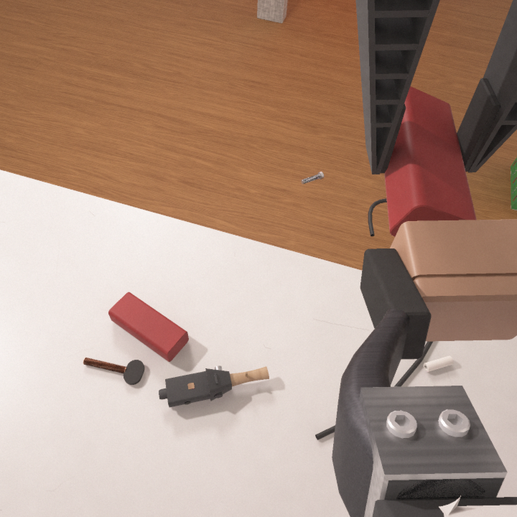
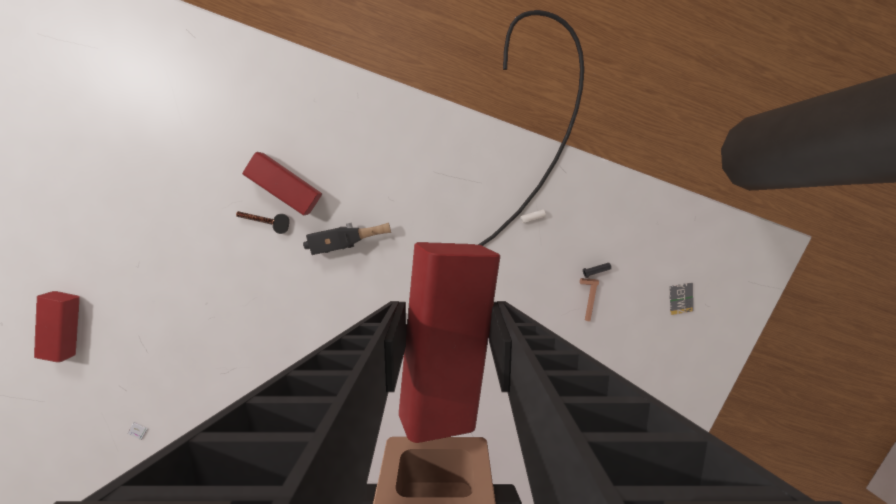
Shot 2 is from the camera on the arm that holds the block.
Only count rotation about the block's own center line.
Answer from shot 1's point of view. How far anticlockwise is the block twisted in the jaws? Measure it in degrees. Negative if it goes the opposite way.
-22
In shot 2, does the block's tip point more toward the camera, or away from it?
away
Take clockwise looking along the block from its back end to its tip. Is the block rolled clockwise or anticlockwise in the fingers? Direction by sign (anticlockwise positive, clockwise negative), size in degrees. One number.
22
